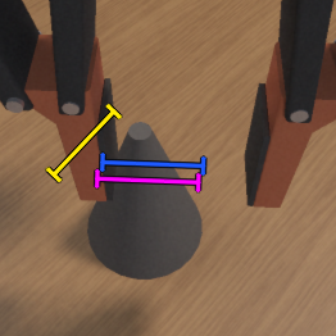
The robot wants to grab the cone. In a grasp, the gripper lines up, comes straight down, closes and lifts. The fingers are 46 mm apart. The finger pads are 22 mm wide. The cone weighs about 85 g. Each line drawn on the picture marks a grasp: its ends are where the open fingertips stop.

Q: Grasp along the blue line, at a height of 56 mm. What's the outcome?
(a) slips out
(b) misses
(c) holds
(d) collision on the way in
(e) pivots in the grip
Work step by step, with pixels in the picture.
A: Open fingertips: (102, 162) and (203, 165)
Way in: clear.
The fingers overlap it by 24 mm from their tips.
Width at the pads: 24 mm
Once gripped, the pads press on it about 20° from head-on.
Weight: about 85 g
Center of mass: (143, 202), 0 mm horizontally from the middle of where it's gripped
The pads can hold that.
Answer: c
